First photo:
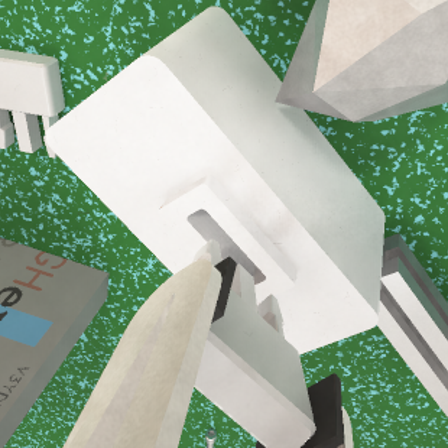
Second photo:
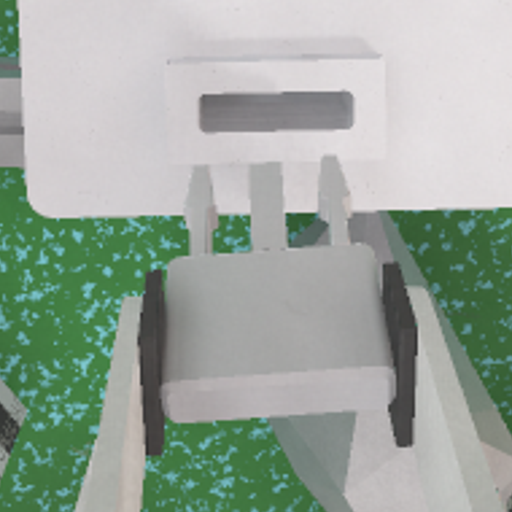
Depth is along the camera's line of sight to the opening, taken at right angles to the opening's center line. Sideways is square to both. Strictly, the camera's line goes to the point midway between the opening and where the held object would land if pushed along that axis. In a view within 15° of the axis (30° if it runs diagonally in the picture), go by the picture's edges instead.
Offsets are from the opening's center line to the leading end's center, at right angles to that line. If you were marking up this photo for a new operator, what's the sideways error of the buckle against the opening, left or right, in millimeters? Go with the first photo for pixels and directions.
Right, 5.6 mm
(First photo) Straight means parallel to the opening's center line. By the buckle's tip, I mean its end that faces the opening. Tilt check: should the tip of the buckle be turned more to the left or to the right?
right
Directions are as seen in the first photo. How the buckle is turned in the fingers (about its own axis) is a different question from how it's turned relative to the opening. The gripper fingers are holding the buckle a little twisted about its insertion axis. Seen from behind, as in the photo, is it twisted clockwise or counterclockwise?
Counterclockwise
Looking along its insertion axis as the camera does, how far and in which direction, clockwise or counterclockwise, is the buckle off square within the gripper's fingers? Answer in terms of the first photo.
It's 4° counterclockwise off square in the fingers.
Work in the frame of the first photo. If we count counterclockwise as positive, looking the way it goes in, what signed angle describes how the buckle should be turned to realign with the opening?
-4°
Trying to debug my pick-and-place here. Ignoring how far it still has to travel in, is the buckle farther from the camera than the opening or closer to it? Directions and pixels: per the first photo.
Closer
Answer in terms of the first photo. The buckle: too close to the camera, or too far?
Too close
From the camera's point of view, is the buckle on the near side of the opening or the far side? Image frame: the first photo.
The near side.
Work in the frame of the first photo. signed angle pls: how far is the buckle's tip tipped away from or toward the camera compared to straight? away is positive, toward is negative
+23°
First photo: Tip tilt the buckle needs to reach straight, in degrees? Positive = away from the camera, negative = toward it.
-23°
